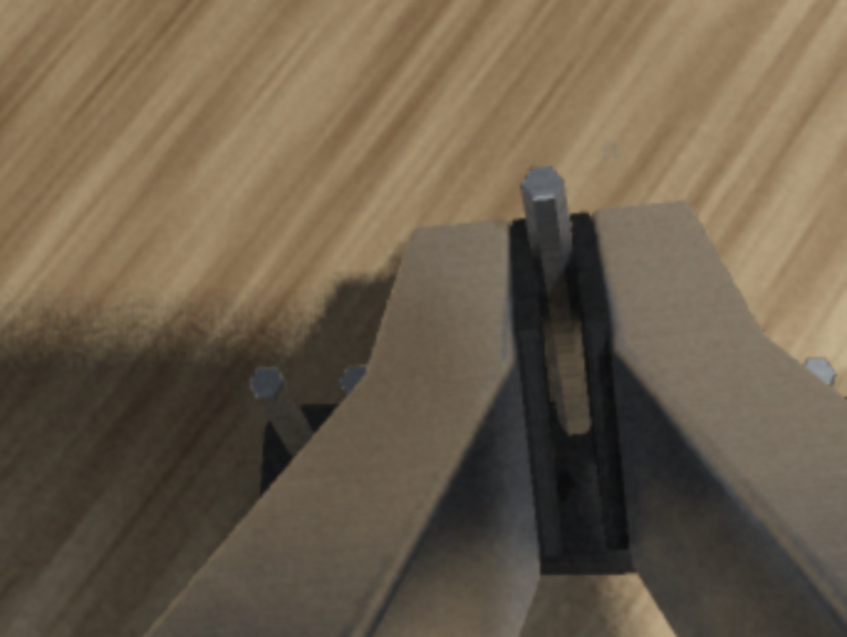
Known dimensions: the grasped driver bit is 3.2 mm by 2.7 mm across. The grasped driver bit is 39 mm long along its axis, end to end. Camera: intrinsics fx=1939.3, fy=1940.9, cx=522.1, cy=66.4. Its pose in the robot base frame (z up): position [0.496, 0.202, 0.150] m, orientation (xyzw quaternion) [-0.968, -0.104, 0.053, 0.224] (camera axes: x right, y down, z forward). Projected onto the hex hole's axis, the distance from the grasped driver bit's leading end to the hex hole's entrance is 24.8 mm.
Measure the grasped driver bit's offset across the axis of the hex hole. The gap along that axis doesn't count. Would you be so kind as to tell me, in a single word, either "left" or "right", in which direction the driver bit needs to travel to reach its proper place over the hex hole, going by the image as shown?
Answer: left
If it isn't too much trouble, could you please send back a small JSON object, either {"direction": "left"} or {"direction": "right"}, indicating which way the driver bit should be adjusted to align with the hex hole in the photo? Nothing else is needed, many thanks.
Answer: {"direction": "left"}
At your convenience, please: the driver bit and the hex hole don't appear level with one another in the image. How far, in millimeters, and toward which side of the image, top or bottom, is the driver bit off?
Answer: Toward the bottom, 0.6 mm
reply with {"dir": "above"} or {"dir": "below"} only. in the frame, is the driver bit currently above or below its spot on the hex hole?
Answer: {"dir": "below"}
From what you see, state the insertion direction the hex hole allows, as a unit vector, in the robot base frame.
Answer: [0.00, 0.00, -1.00]
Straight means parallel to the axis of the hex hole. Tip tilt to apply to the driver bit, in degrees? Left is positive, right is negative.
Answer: +2°
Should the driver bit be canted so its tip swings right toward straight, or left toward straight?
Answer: Left
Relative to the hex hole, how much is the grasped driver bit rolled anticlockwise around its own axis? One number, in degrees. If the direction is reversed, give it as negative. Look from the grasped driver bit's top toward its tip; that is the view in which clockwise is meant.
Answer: 5
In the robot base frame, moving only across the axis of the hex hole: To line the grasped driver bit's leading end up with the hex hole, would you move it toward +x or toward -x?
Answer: -x
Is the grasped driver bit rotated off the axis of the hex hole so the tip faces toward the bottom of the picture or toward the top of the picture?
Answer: Down
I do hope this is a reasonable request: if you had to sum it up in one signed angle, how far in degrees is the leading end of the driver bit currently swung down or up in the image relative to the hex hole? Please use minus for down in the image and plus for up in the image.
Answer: -9°
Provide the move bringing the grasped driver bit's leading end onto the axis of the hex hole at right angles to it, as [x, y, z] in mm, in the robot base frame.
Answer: [-2.8, 0.0, 0.0]
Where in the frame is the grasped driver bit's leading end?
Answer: (576, 420)
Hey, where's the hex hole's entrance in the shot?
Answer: (557, 484)
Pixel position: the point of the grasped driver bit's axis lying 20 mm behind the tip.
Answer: (560, 309)
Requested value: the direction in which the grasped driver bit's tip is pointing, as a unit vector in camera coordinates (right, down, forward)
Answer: [0.09, 0.58, 0.81]
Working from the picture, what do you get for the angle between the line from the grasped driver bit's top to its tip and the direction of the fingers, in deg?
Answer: 50
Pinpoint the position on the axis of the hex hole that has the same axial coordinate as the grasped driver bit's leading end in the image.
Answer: (545, 413)
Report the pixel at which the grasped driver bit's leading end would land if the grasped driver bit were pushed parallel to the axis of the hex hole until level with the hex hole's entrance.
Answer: (584, 490)
